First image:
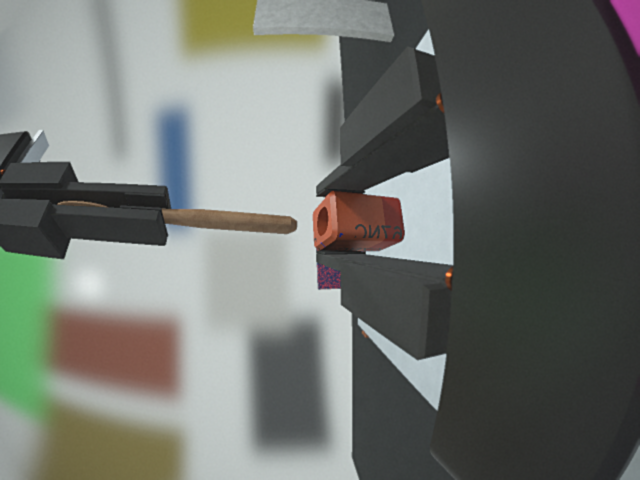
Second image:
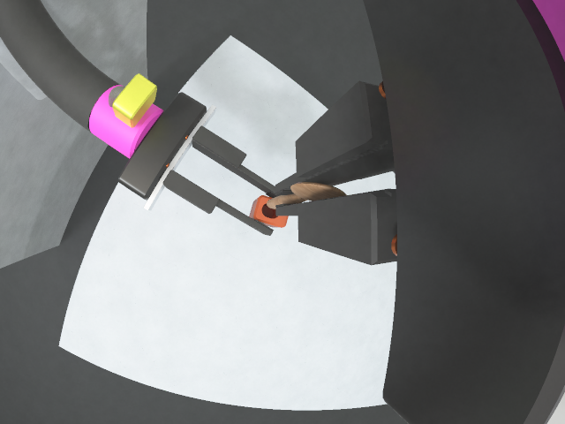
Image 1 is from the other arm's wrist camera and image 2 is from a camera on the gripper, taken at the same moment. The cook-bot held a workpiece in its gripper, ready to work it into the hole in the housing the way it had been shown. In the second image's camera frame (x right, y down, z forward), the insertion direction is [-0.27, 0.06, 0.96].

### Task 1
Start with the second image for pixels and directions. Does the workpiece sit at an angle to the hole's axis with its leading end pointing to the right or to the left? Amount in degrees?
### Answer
right, 1 degree
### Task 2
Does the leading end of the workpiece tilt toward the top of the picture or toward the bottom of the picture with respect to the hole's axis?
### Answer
up
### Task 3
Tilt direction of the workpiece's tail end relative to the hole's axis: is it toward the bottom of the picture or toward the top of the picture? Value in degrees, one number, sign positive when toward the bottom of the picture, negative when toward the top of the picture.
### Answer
2
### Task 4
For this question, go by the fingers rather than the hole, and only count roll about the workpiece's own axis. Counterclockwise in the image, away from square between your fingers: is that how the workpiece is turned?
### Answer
No
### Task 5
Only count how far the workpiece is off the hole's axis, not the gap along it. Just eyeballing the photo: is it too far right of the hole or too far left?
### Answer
It's too far left.
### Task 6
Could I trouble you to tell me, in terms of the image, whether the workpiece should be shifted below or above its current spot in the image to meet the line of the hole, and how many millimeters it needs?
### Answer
Below, 5.1 mm
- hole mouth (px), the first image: (322, 221)
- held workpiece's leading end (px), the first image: (295, 226)
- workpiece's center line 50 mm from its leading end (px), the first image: (201, 218)
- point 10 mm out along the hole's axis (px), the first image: (305, 220)
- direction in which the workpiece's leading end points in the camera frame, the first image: [0.94, 0.07, 0.33]
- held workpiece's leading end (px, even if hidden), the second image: (272, 204)
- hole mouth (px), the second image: (271, 210)
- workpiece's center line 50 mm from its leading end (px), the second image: (284, 201)
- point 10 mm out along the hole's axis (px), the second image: (273, 210)
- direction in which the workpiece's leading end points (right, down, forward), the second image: [-0.25, 0.02, 0.97]
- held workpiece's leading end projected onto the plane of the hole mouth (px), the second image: (269, 205)
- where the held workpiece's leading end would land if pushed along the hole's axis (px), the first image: (324, 227)
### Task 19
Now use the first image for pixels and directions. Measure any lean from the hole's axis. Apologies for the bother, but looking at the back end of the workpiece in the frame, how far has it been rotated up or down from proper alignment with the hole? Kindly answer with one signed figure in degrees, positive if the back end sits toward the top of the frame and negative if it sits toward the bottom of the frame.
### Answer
+2°
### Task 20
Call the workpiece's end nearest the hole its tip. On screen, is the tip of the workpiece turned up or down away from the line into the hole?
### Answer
down
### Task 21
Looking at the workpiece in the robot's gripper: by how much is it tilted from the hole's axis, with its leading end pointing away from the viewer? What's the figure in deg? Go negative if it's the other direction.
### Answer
-1
